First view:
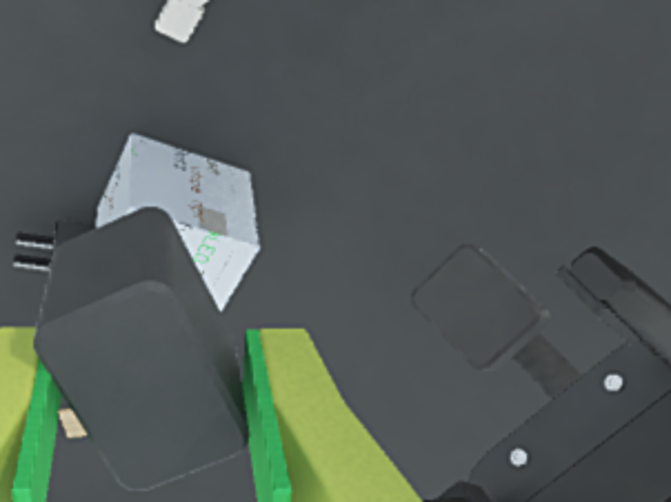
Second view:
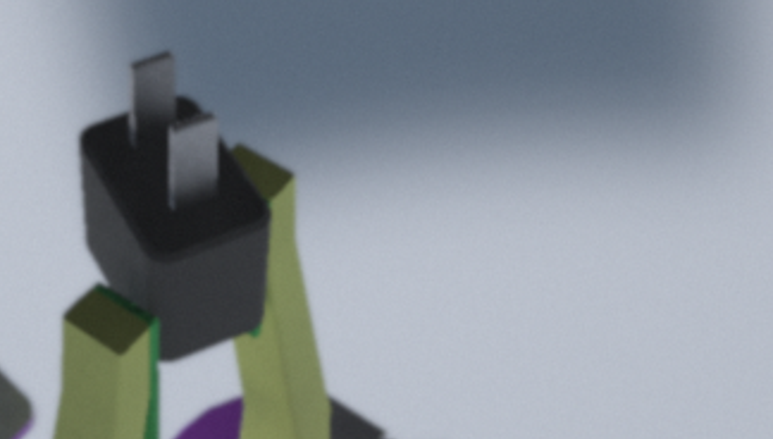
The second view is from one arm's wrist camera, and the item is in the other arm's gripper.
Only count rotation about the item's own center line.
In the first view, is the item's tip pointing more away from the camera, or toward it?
Away
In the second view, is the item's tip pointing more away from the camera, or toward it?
Toward
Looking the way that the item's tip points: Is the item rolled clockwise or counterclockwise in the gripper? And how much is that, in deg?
Counterclockwise, 26 degrees
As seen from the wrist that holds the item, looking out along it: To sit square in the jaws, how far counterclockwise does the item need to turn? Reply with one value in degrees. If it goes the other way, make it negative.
-26
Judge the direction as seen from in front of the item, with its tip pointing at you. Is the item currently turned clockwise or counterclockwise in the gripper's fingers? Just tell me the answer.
Clockwise
